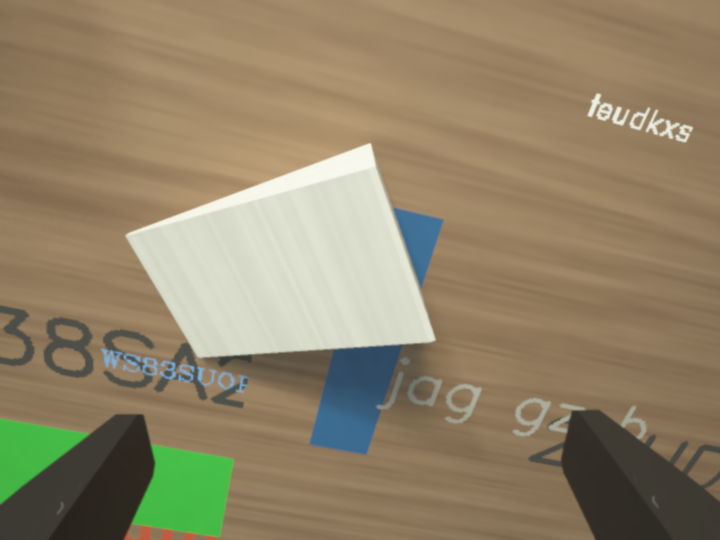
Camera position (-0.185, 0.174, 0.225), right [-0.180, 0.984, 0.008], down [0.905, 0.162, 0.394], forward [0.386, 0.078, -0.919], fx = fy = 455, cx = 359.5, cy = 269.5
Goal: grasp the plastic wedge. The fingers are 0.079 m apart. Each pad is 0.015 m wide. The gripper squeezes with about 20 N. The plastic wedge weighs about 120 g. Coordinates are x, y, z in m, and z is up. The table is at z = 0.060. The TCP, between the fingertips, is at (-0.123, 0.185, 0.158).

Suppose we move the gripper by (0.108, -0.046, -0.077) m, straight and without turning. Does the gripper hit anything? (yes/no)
no

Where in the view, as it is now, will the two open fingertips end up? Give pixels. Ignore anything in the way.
(114, 485) and (299, 483)
